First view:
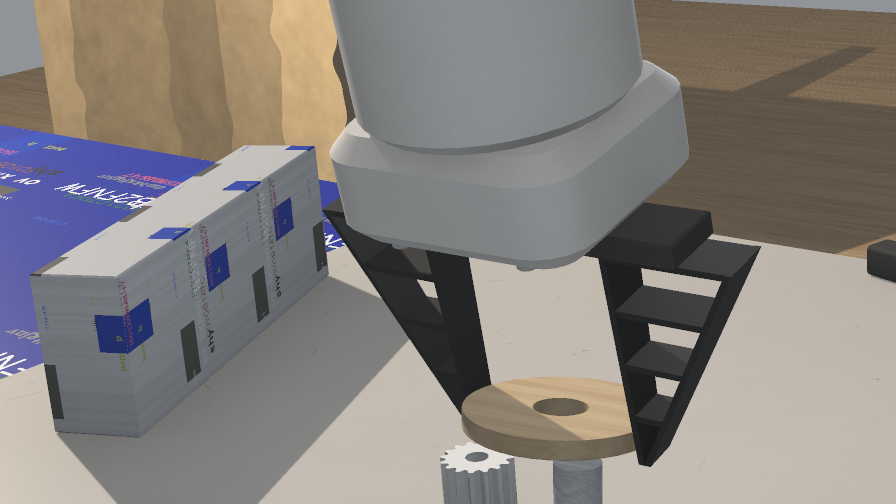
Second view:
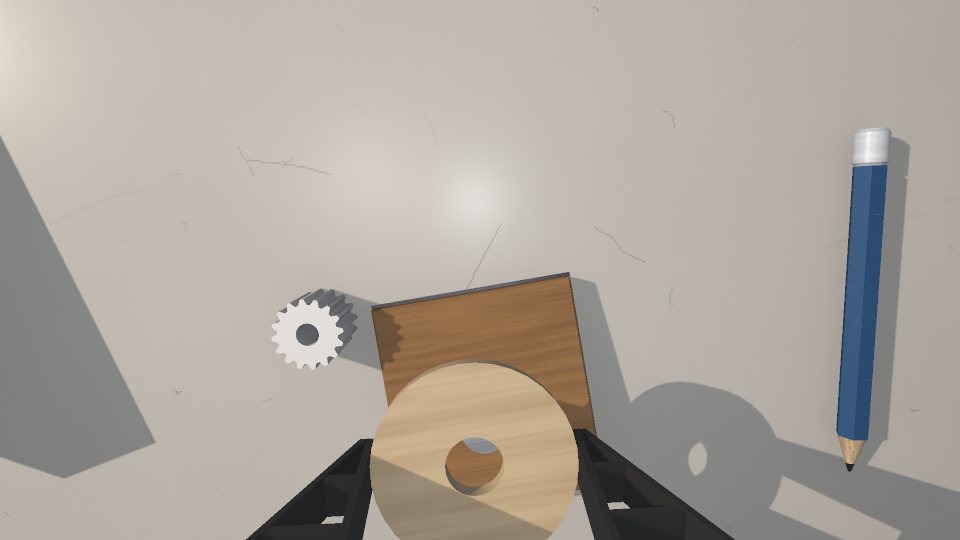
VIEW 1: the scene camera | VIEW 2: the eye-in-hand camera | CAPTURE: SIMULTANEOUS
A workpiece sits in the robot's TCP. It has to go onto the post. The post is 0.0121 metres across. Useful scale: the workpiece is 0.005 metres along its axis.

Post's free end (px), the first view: (577, 462)
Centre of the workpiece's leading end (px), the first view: (560, 426)
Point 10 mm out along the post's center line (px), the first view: (577, 422)
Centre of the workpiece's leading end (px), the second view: (474, 458)
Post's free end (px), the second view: (484, 430)
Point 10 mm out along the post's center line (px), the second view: (484, 444)
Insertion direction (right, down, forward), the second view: [0.00, -0.02, 1.00]
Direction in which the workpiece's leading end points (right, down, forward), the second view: [-0.03, -0.03, 1.00]
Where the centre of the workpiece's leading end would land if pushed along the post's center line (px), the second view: (474, 444)
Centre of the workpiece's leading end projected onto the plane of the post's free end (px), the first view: (560, 464)
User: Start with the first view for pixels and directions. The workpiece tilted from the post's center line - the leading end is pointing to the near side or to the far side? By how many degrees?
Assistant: 1° to the far side
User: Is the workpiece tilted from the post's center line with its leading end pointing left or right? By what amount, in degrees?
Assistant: 1° left
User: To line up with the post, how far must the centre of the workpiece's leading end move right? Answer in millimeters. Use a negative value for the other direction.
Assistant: +4.0
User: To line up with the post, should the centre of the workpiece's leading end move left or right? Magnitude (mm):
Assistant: 4.0 mm right
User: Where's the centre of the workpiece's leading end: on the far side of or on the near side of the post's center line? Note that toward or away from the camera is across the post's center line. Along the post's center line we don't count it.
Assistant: Near side
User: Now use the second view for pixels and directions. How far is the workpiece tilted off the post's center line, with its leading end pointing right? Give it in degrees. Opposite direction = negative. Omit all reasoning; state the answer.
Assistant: -2
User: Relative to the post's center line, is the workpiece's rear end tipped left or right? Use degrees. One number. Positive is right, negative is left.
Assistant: +2
